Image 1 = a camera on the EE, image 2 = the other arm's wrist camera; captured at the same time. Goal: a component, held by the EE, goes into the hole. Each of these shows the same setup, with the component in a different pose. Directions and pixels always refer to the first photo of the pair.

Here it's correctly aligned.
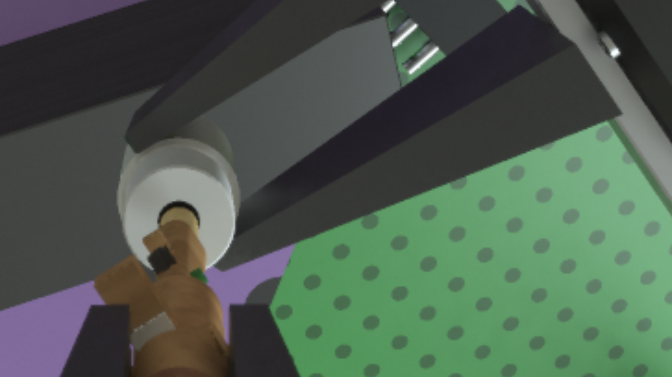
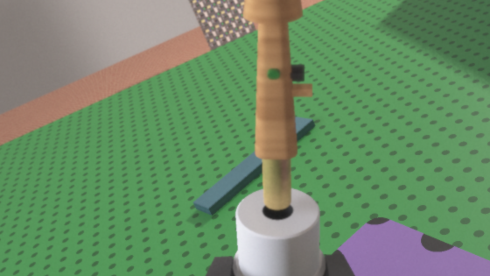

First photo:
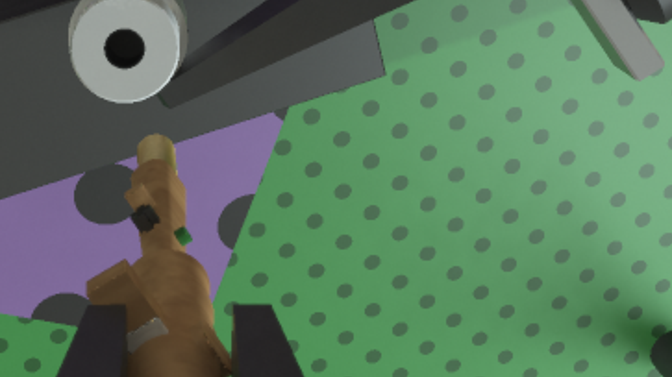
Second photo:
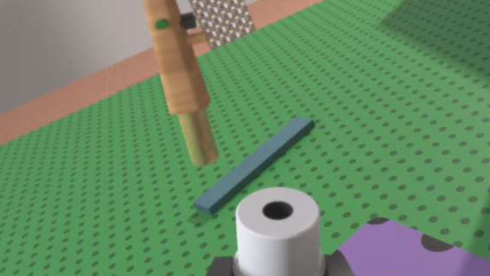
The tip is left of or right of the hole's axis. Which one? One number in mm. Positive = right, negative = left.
+6

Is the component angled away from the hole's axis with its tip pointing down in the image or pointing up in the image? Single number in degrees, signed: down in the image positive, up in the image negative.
-11.7
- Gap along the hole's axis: 11 mm
